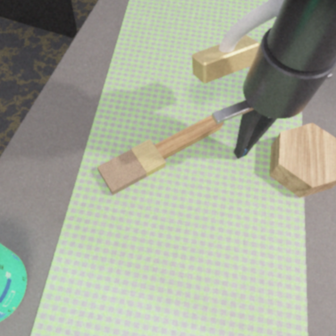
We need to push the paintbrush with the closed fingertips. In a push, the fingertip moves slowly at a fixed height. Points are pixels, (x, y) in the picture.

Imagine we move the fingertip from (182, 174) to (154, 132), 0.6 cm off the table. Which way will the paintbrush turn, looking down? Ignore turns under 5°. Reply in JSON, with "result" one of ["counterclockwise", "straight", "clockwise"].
{"result": "counterclockwise"}
